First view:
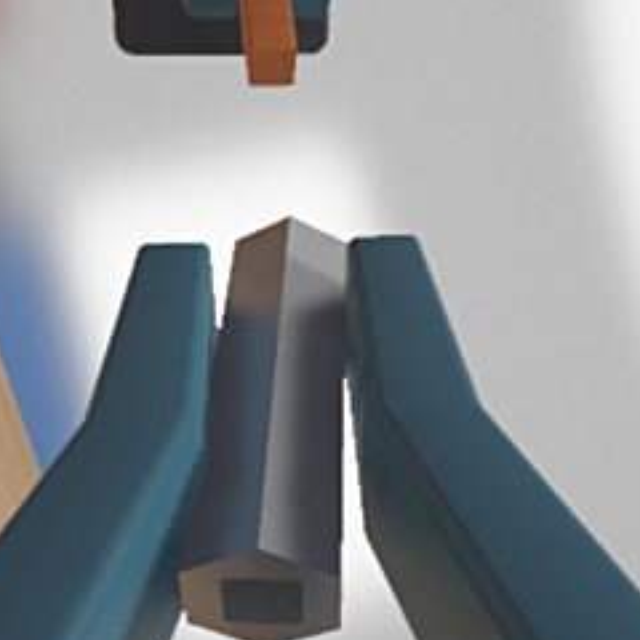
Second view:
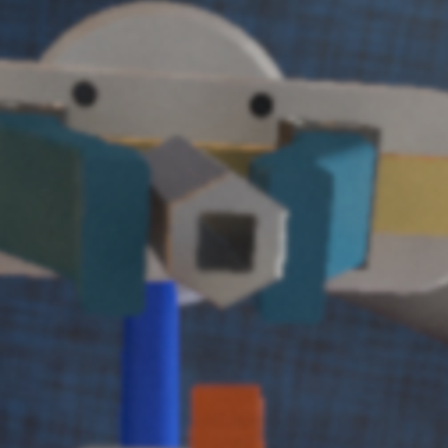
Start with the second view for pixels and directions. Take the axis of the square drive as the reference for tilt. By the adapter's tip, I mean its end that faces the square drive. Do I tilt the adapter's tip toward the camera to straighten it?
No.
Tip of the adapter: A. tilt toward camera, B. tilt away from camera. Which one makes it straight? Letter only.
B
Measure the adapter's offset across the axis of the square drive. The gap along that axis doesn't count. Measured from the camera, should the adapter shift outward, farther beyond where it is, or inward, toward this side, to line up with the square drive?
Outward
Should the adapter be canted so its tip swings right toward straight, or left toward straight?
Left
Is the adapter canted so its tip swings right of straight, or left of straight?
Right
